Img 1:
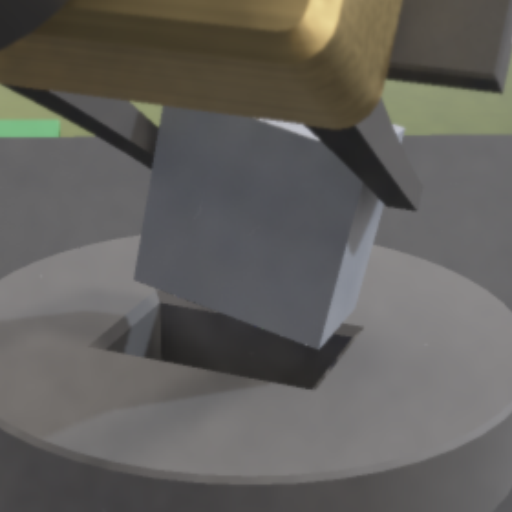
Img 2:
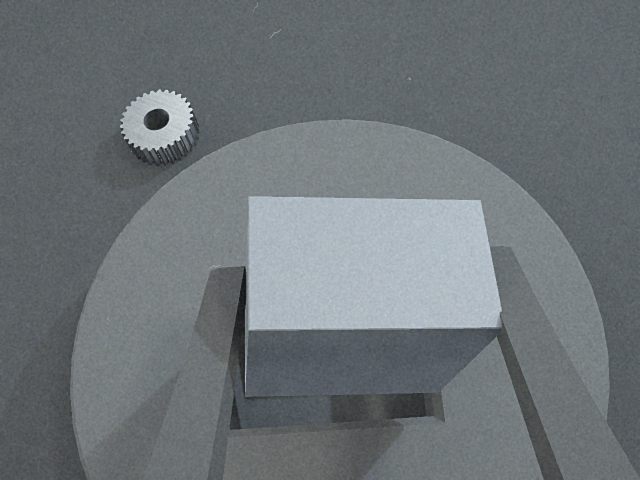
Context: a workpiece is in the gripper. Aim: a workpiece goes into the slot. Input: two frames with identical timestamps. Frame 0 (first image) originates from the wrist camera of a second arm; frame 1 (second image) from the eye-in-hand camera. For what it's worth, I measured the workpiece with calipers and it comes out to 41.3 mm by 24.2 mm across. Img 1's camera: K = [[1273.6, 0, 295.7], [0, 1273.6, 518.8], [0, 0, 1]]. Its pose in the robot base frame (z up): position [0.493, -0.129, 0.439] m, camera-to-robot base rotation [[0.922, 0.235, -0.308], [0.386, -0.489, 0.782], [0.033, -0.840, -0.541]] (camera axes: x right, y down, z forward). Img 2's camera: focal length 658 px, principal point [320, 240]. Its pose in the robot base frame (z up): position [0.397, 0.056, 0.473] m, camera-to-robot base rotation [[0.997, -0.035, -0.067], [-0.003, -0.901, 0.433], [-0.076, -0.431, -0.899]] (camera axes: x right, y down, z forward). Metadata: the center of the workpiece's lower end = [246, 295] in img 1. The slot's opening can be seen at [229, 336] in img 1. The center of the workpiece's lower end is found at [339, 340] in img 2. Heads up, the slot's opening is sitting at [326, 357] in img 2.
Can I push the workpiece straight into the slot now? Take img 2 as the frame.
Not yet. Tilt the workpiece's top 11.2° to the left, pivoting on its lower end. Move the workpiece 4 mm to the left. Then guide it straight in.
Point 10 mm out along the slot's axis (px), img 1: [229, 292]
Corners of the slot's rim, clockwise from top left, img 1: [100, 344], [159, 294], [353, 328], [308, 384]
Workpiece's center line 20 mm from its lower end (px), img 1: [266, 205]
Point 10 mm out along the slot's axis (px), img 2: [323, 344]
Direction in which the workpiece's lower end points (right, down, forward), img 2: [-0.11, 0.47, 0.88]
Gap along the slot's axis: 10 mm
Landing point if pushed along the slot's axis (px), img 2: [341, 352]
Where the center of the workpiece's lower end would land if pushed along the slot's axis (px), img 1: [246, 337]
